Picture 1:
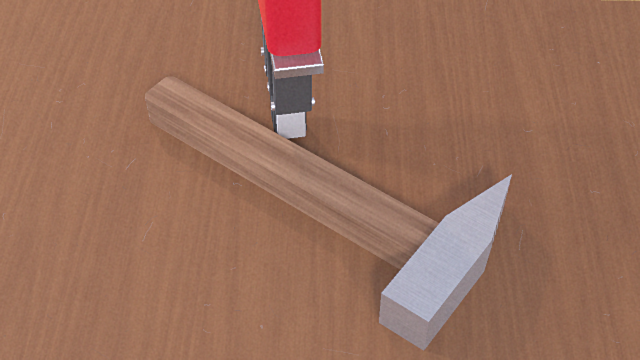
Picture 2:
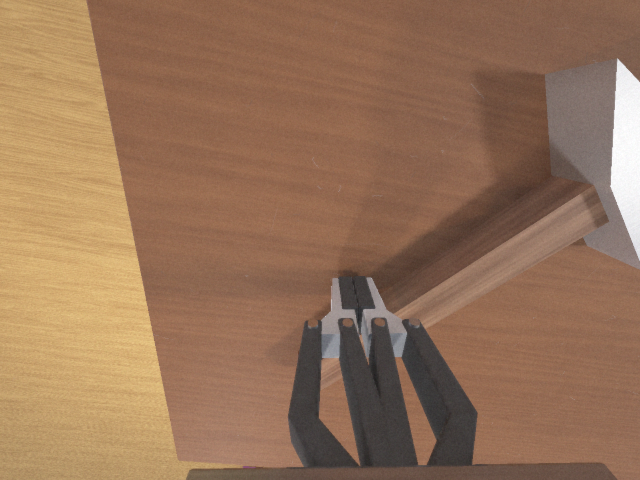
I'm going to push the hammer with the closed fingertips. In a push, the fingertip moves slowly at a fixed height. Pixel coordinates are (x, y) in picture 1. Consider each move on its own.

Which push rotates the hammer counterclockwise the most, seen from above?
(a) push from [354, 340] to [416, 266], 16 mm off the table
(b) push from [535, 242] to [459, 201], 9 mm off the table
(b)
